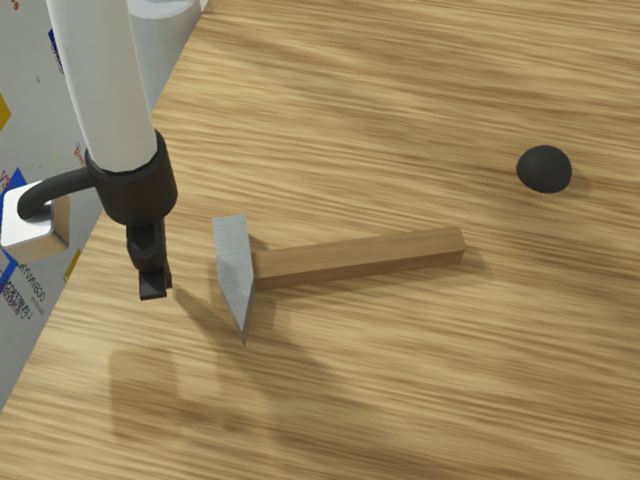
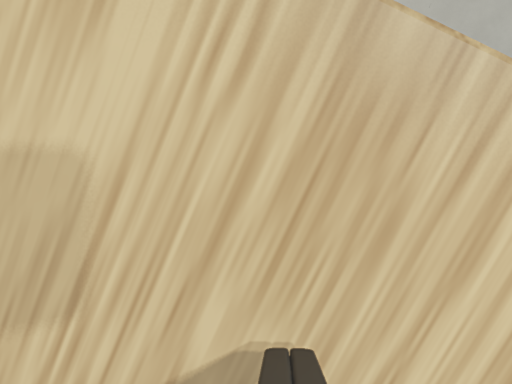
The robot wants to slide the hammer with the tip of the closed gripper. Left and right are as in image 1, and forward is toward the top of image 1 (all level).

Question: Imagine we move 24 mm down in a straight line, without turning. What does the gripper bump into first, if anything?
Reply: The table
